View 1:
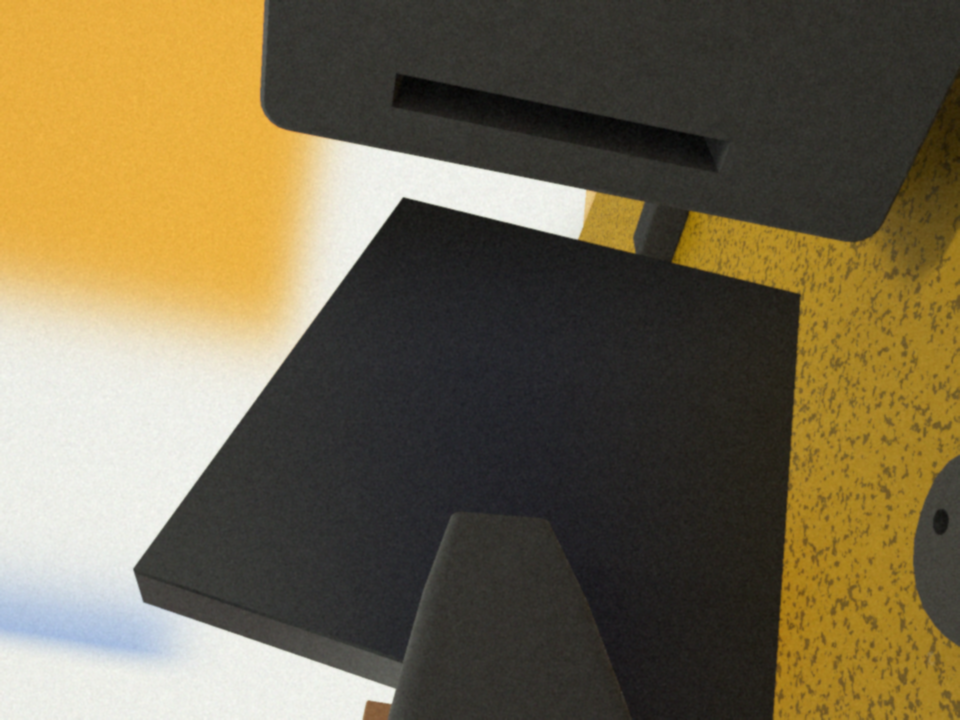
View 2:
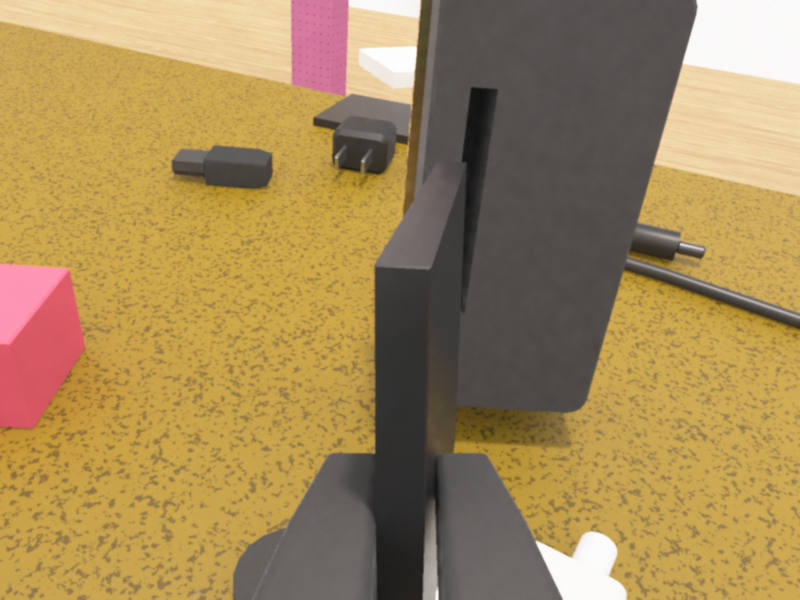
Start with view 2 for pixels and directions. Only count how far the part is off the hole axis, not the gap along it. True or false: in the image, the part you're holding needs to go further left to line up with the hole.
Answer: False
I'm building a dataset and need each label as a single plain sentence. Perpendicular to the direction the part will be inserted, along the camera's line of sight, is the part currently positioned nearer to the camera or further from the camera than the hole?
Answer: It is positioned further from the camera.
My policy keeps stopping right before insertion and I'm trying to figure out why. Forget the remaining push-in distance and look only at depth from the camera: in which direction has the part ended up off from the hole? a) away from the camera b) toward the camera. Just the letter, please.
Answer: a
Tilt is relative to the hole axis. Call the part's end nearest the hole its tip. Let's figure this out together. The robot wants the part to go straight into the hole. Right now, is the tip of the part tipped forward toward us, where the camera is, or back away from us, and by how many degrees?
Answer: Back away from us, 14.7 degrees.
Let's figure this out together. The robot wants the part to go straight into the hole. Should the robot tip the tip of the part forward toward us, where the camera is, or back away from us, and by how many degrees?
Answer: Forward toward us, 14.7 degrees.
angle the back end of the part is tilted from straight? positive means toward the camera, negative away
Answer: +14.7°
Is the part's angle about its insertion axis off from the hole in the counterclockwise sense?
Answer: Yes.
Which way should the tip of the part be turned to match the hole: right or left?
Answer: Left
